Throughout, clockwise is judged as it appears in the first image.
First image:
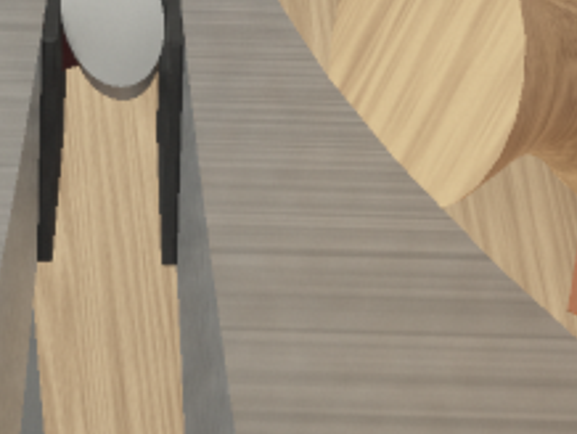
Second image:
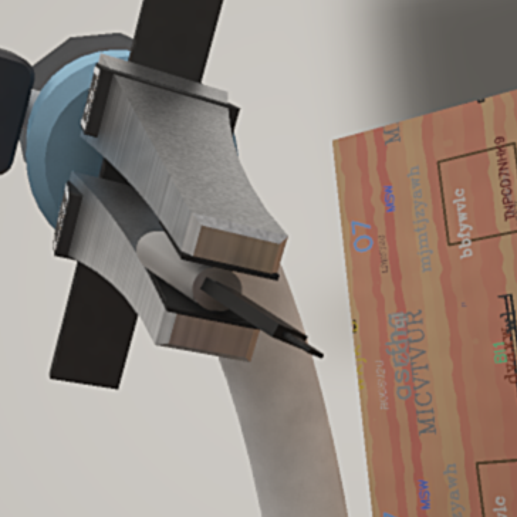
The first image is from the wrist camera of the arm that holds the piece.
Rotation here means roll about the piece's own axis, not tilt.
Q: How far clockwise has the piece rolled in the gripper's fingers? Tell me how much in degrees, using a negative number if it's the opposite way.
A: -15
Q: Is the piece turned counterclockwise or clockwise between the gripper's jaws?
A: Counterclockwise
